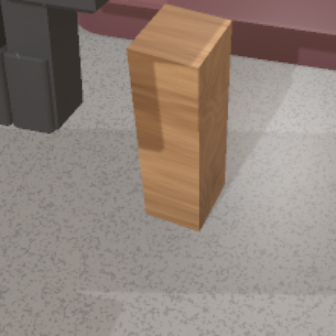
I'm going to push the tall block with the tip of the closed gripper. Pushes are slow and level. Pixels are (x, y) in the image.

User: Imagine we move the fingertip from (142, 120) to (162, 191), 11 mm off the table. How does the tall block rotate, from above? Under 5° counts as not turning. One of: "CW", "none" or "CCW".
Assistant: CCW

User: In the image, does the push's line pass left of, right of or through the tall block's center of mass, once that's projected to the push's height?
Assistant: Left of it

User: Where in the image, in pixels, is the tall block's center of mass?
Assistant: (183, 128)

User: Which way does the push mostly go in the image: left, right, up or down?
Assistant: down
